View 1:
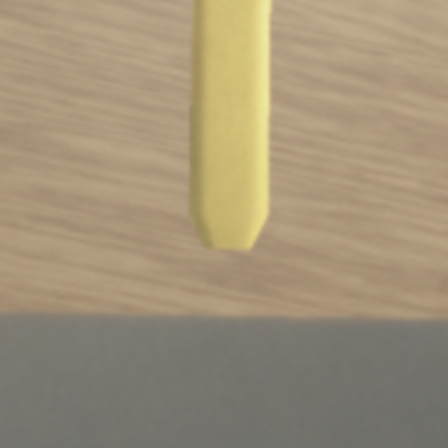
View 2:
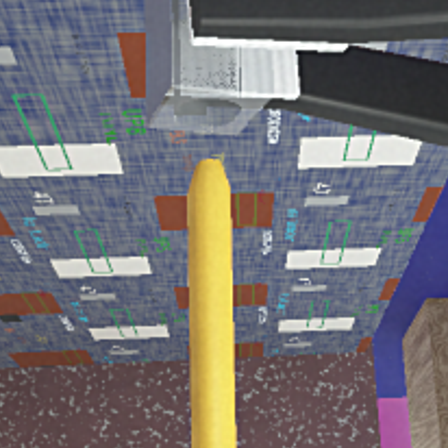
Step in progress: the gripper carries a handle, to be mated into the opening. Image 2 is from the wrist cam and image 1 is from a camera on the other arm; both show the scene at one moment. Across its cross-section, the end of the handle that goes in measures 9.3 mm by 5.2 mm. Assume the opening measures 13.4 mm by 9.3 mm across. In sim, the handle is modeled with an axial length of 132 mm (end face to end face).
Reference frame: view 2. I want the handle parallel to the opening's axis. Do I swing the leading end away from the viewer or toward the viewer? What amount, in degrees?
0°
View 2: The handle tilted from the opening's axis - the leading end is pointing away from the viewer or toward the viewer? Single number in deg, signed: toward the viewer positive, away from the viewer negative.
0
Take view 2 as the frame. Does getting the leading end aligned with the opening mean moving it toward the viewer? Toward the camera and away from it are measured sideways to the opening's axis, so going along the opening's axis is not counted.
no
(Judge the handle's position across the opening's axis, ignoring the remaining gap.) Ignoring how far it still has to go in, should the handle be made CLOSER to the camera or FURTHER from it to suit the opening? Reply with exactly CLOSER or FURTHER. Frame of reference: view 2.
FURTHER
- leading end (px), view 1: (227, 248)
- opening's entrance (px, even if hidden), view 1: (154, 337)
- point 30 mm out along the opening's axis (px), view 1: (159, 80)
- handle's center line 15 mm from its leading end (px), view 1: (229, 122)
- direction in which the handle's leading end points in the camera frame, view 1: [-0.01, 1.00, -0.07]
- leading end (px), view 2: (207, 164)
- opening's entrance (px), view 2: (207, 113)
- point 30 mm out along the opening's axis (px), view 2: (211, 306)
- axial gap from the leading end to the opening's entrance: 10.4 mm
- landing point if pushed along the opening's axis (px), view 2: (206, 94)
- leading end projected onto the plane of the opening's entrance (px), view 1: (225, 337)
